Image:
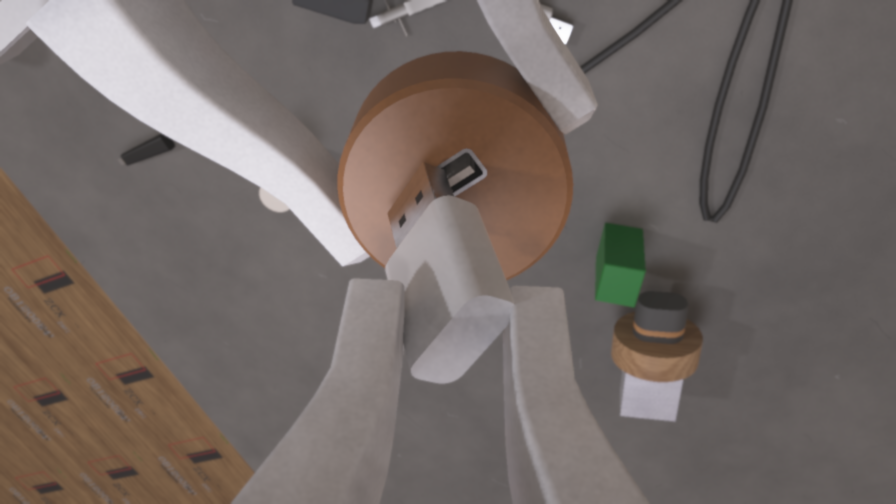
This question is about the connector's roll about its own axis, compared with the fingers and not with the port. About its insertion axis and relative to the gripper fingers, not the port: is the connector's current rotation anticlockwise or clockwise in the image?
clockwise

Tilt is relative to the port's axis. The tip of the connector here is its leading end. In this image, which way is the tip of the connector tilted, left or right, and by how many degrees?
Left, 17 degrees

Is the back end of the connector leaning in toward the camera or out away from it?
away

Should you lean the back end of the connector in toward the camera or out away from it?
toward

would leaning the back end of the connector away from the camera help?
no

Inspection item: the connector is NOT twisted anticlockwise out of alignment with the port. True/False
False

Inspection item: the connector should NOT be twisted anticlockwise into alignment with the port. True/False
True

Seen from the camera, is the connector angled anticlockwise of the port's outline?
Yes

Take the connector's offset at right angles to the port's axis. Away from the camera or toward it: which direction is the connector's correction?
Toward the camera.

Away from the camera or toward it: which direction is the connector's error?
Away from the camera.

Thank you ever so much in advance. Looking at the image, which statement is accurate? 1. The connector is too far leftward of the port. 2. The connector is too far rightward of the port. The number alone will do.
1

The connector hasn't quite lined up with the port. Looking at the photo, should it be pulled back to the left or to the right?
It should be pulled back to the right.
